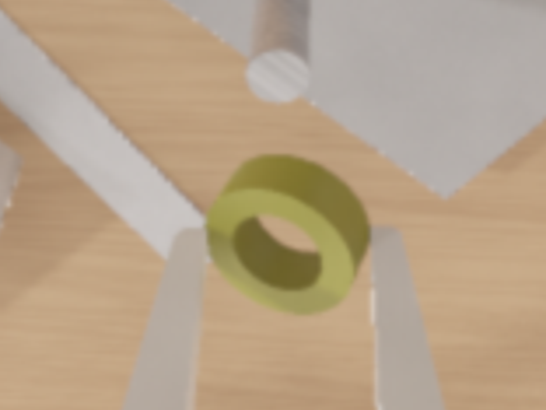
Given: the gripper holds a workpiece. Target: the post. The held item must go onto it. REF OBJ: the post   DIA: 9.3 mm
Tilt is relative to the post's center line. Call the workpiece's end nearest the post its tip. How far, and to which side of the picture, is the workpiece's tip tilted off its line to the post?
20° to the right

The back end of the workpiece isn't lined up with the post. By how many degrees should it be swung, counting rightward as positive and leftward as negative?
+20°

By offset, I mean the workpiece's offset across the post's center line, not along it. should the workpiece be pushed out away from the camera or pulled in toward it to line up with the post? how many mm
pulled in toward the camera, 2.2 mm

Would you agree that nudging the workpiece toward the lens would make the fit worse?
No
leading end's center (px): (298, 214)
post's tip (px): (278, 77)
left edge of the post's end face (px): (246, 75)
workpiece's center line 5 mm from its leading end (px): (283, 241)
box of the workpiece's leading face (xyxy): [227, 152, 371, 274]
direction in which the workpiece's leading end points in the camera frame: [0.35, -0.47, 0.81]
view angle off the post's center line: 36 degrees
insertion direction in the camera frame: [0.01, -0.49, 0.87]
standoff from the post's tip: 2.68 cm
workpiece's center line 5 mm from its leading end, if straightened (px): (297, 242)
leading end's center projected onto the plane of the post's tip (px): (301, 90)
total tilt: 20 degrees
